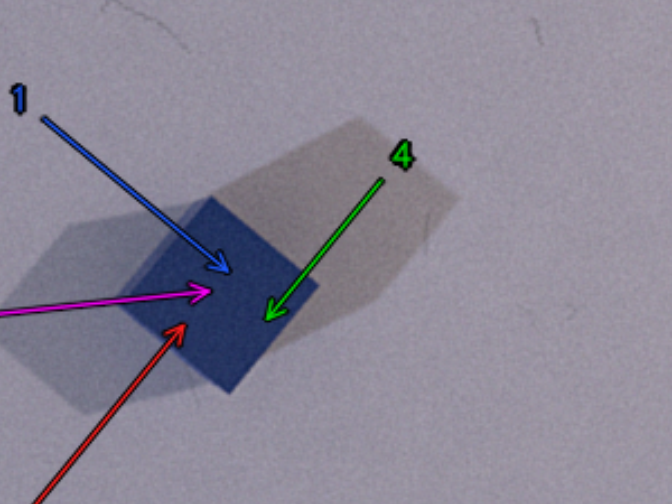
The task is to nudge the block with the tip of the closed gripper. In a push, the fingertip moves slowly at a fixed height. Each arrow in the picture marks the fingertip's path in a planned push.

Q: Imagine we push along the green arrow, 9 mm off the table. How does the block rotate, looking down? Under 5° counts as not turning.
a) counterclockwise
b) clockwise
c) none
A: b
